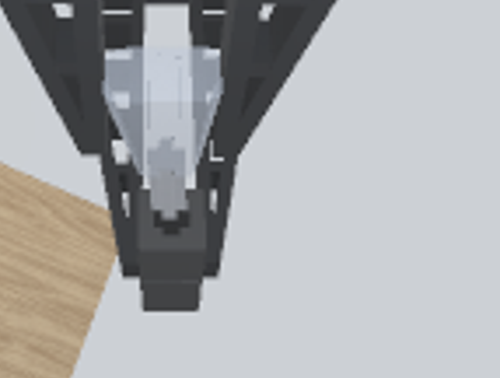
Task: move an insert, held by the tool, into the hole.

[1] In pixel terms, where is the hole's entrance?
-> (171, 219)

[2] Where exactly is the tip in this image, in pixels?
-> (169, 204)

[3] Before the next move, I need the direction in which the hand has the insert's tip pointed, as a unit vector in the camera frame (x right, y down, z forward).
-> [0.03, 0.53, 0.85]

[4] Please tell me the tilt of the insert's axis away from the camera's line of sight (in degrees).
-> 27.0 deg

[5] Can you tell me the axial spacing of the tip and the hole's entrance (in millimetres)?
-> 9.4 mm

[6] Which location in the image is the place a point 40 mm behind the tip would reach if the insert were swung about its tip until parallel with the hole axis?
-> (170, 84)

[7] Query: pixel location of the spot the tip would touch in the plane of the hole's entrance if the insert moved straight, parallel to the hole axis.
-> (168, 225)

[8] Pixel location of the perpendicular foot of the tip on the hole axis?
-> (172, 197)

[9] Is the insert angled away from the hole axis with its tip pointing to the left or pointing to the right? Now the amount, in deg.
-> Right, 1.8 deg

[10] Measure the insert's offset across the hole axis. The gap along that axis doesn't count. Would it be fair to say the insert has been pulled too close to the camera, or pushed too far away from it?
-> pulled

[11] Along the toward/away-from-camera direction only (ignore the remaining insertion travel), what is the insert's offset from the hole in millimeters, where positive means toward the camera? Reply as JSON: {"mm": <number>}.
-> {"mm": 1.4}

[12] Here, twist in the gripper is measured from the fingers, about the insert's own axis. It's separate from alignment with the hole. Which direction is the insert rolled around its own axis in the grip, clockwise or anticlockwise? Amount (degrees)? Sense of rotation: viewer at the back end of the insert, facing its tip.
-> Unclear from this view: probably between 7.0 deg clockwise and 21.0 deg anticlockwise. A closer look or another angle would help.

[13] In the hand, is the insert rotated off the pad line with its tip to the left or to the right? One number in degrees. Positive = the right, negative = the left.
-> 3.0

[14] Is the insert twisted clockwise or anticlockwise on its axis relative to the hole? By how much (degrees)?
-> Hard to tell from this view: probably between 13.0 deg clockwise and 15.0 deg anticlockwise. I'd look again from closer, or from another side.
